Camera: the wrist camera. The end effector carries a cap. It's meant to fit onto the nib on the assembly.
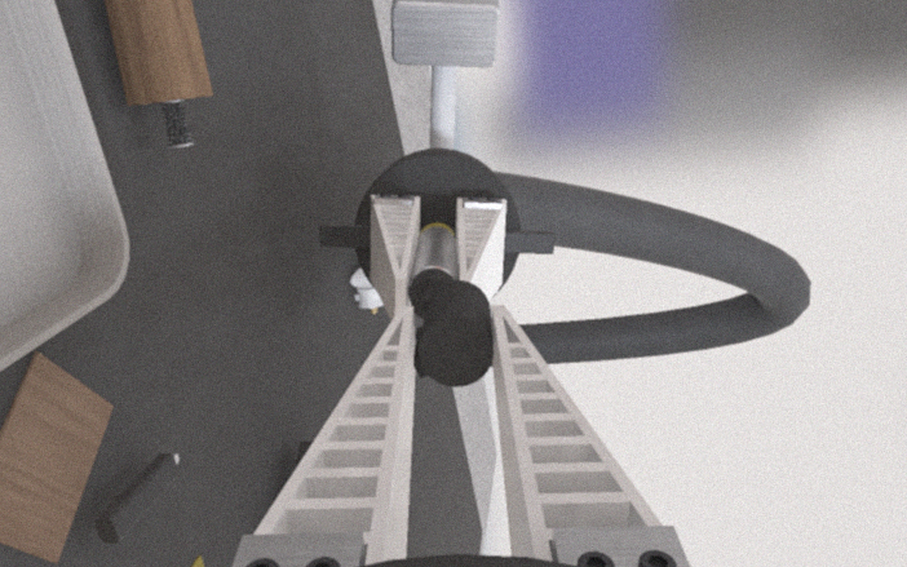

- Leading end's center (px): x=458, y=310
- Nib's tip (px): x=432, y=306
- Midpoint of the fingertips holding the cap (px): x=453, y=331
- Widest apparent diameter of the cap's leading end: 64 px
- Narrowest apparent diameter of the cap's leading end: 61 px
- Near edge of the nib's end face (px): x=432, y=298
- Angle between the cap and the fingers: 9 degrees
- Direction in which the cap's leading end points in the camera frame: [0.03, -0.29, 0.96]
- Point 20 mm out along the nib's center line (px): x=430, y=324
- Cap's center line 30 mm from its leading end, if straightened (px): x=460, y=342
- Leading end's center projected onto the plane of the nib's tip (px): x=458, y=304

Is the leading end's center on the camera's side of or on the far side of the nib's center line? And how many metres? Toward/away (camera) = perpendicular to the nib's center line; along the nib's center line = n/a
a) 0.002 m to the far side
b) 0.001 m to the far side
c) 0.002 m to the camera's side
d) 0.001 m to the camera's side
d

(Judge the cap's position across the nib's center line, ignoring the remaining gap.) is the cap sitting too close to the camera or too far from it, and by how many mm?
too close to the camera, 1 mm

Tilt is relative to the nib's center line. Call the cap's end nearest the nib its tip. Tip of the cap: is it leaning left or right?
Right.

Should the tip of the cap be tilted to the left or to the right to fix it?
The tip should be tilted to the left.

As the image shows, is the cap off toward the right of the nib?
Yes

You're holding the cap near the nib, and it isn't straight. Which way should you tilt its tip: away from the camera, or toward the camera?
away

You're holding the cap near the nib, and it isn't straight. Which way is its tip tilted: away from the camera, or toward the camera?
toward
